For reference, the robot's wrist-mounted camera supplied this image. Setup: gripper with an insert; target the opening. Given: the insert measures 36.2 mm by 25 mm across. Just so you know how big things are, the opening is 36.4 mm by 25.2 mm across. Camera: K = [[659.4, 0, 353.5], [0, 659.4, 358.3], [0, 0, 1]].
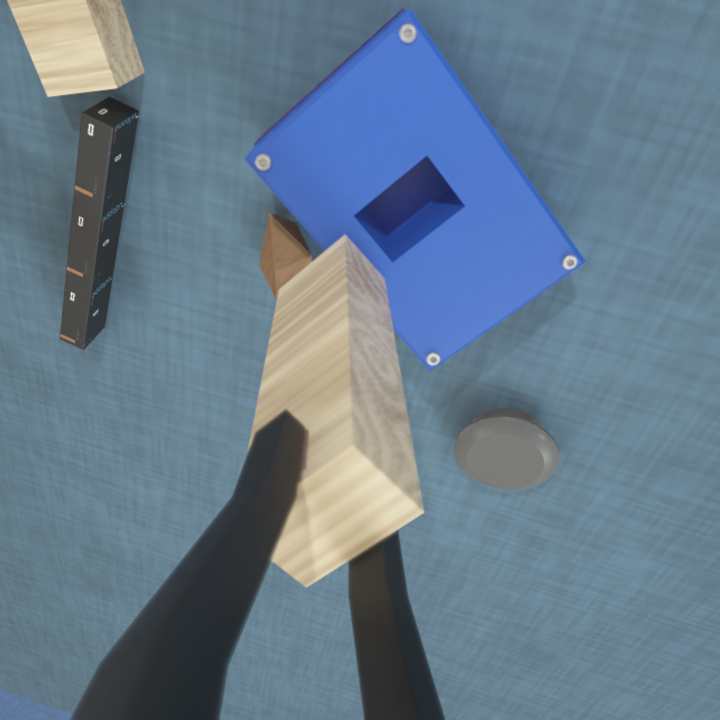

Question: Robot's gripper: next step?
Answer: Tilt the insert's tail end 3° toward the viewer, pivoting on its tip. Move the insert 34 mm to the right and 27 mm toward the viewer. Then push it straight in.
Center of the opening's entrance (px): x=409, y=210
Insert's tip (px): x=331, y=283
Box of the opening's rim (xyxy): [353, 155, 465, 262]
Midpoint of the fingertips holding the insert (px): x=327, y=475
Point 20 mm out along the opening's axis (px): x=413, y=224

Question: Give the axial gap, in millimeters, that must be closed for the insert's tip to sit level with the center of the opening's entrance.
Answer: Unclear from nearly end-on: roughly 0 to 20 mm. A side view would settle it.
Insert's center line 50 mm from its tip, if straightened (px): x=328, y=333
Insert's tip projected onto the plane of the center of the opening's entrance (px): x=331, y=283
